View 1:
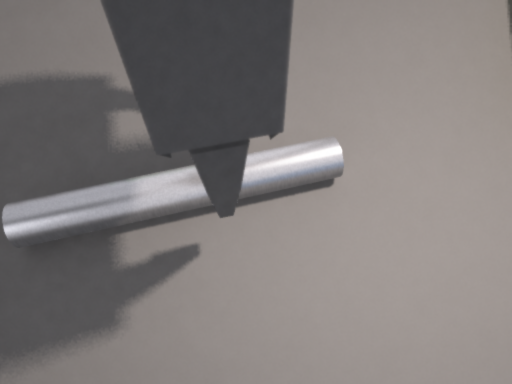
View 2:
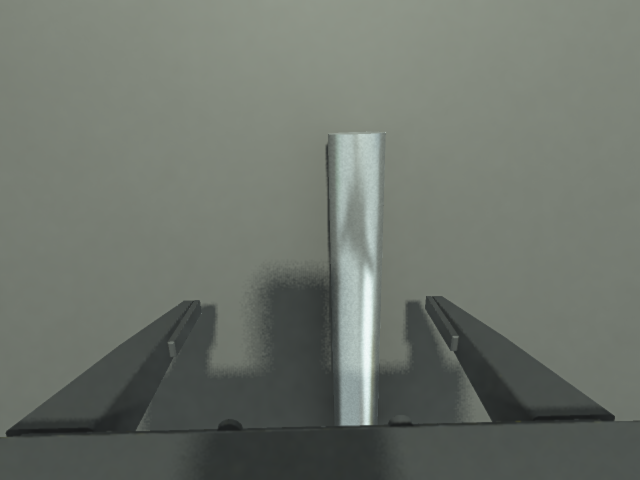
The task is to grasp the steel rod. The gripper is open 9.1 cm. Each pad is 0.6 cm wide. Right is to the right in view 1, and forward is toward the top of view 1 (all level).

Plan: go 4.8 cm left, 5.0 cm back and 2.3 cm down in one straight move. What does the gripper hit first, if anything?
Nothing
